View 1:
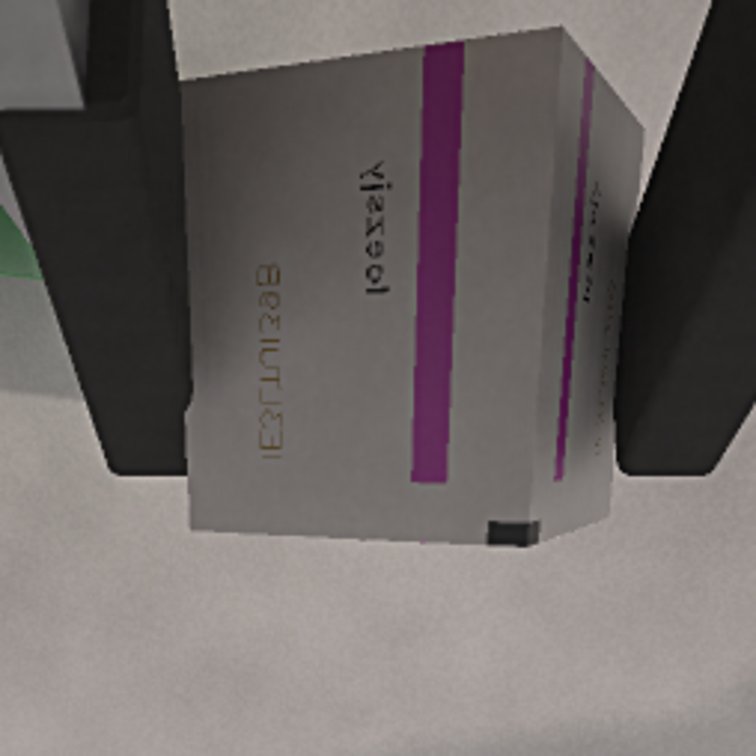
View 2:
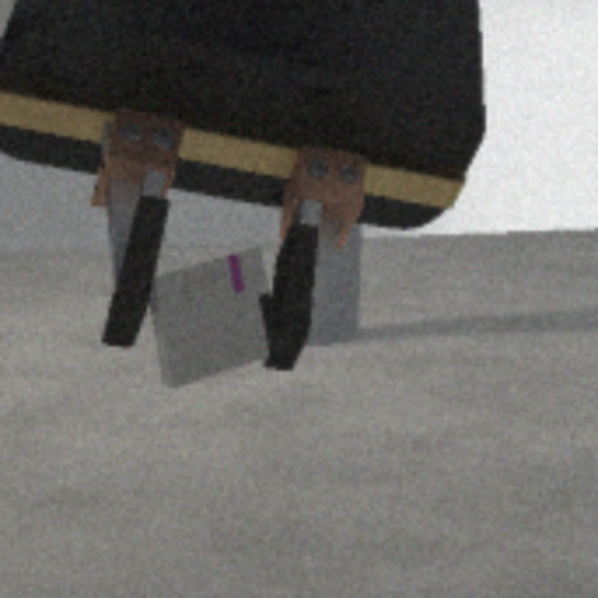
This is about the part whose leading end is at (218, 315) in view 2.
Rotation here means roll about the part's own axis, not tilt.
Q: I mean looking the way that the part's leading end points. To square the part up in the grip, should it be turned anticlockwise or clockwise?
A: anticlockwise

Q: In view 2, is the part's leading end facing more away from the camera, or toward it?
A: toward
